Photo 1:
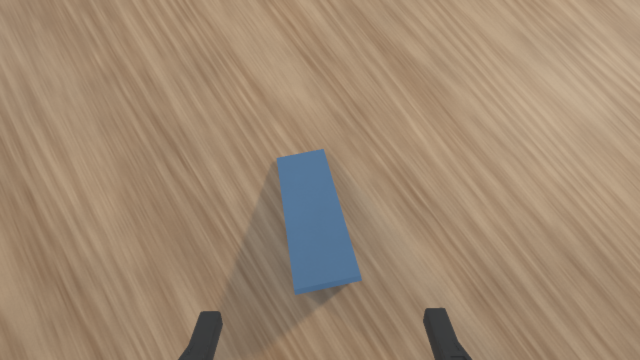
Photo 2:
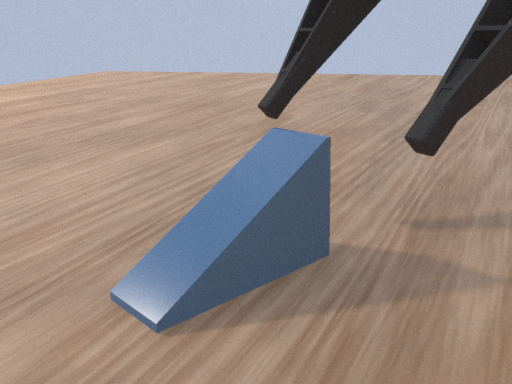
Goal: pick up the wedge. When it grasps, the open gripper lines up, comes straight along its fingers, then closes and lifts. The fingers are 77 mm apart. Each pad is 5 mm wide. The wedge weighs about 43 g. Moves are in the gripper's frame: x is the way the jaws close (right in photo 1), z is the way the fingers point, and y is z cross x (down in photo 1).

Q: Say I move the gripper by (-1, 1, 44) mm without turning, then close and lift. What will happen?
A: It's held firmly, and lifts cleanly.

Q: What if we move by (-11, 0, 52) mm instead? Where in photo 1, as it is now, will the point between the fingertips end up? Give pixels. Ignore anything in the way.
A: (299, 233)

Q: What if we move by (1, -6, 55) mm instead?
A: (322, 219)

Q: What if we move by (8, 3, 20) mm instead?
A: (341, 283)

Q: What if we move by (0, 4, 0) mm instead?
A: (322, 322)
